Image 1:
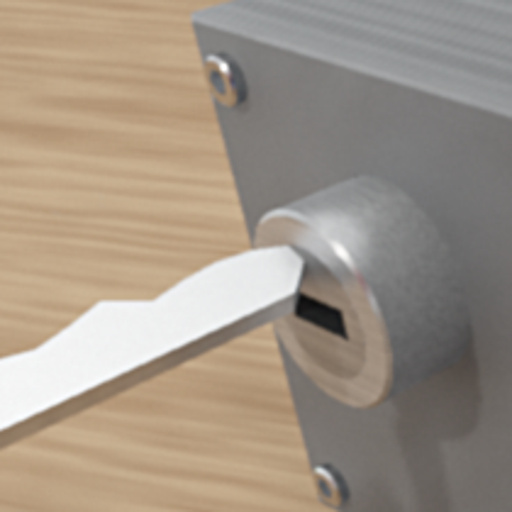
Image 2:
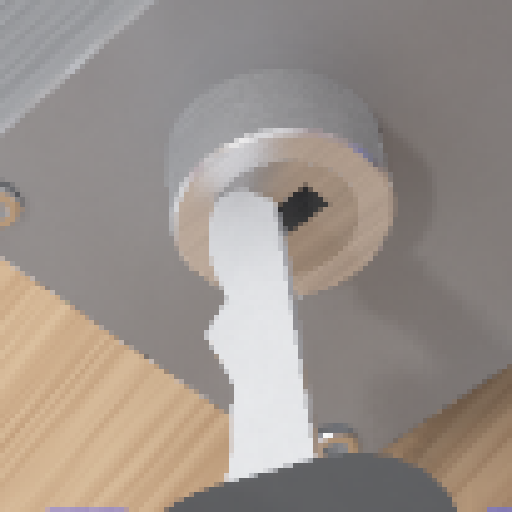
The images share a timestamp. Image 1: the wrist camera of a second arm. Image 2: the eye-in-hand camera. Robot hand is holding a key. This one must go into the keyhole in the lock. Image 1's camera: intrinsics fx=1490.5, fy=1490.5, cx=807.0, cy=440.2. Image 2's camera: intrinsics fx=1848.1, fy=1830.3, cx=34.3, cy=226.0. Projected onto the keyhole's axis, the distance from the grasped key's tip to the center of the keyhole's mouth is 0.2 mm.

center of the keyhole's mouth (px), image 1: (318, 313)
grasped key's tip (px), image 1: (295, 263)
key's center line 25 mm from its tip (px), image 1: (37, 379)
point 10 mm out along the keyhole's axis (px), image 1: (225, 357)
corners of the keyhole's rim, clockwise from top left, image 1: (287, 285), (342, 310), (349, 341), (295, 316)
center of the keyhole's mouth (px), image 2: (283, 219)
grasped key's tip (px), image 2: (234, 202)
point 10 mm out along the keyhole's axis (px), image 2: (295, 292)
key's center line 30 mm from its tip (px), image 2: (267, 448)
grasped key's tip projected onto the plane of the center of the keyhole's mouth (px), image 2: (234, 201)
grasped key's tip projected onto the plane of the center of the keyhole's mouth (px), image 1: (297, 262)
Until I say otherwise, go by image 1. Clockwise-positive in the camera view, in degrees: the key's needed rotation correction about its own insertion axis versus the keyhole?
-24°
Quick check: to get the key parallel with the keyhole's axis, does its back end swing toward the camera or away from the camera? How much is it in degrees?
toward, 1°
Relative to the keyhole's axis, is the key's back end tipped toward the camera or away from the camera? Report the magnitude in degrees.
away, 1°
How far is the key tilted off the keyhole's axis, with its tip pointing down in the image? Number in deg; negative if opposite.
0
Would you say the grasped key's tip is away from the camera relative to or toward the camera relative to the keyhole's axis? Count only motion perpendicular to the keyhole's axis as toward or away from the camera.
toward
